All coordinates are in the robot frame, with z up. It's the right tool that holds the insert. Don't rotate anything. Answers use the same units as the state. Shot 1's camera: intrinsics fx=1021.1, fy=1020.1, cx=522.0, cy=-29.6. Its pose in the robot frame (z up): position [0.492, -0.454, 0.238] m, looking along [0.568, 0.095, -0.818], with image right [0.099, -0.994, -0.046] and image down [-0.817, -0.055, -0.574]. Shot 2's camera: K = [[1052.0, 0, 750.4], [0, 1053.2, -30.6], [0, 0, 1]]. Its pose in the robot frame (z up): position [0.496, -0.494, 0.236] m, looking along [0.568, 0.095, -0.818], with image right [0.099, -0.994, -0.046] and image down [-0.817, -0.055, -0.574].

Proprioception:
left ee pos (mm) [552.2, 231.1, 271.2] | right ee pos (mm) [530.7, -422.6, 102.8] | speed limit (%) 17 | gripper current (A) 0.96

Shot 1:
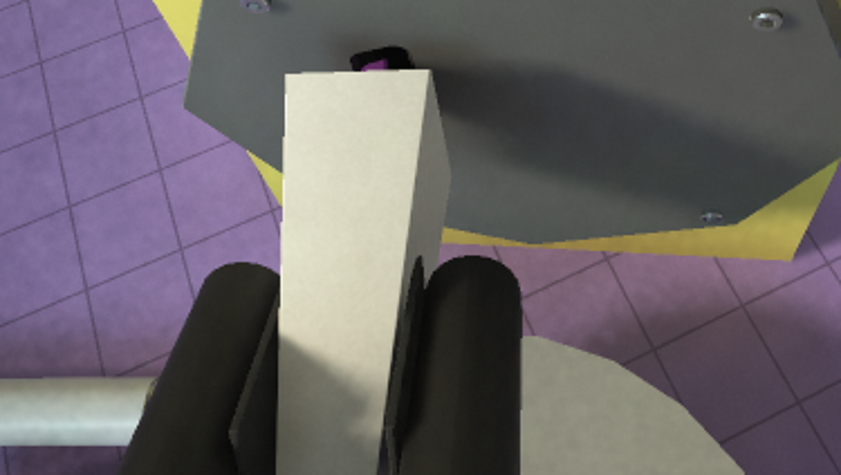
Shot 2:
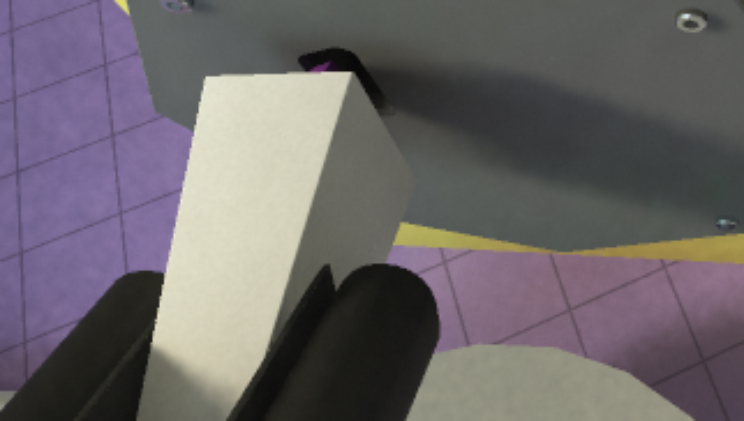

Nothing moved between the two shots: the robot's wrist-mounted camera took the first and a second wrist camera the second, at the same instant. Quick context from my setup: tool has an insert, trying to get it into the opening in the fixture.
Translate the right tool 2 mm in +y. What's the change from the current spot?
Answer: [0.0, 2.0, 0.0]
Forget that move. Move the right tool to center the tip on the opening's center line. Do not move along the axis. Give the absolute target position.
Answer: [530.7, -423.5, 101.1]
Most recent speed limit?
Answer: 17%
